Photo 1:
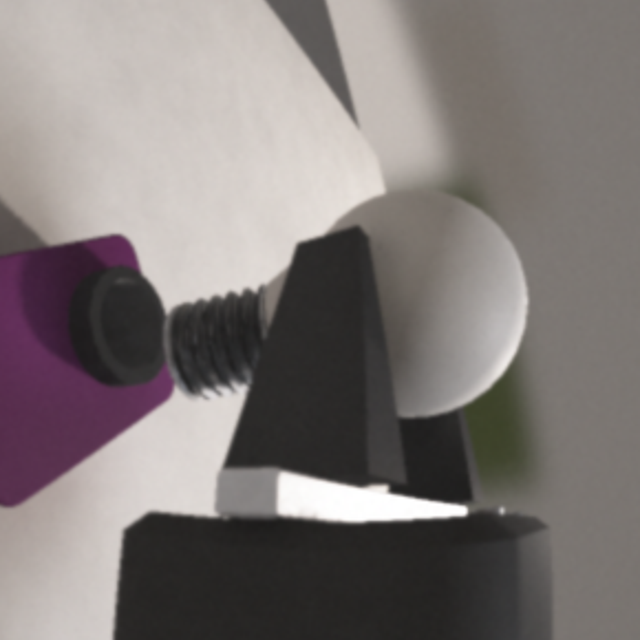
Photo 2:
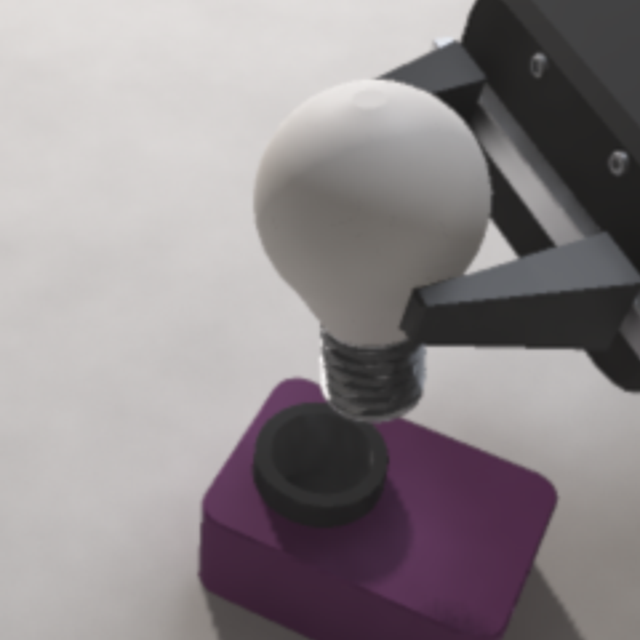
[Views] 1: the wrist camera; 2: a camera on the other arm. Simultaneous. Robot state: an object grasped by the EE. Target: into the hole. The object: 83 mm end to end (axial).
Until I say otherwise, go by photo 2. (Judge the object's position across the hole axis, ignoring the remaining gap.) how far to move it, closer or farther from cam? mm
closer, 6.6 mm

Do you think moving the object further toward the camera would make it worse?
No

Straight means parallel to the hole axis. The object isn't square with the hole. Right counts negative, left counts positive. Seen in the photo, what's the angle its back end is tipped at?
8°

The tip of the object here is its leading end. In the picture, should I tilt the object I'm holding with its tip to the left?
Yes

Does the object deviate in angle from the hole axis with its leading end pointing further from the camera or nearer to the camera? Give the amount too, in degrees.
Nearer, 4°

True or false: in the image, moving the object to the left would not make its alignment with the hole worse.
True
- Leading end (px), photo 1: (186, 353)
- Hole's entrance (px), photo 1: (133, 324)
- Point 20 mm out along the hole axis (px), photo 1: (189, 312)
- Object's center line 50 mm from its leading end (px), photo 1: (383, 310)
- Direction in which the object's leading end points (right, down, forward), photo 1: [-0.95, 0.25, 0.19]
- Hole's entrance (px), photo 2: (321, 452)
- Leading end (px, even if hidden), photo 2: (373, 388)
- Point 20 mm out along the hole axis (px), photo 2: (330, 402)
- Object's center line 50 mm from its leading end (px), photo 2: (371, 227)
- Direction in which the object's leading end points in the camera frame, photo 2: [0.08, 0.74, 0.66]
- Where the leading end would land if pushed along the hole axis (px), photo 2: (363, 440)
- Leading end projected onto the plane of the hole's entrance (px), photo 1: (126, 362)

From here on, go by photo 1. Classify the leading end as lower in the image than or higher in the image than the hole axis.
Lower
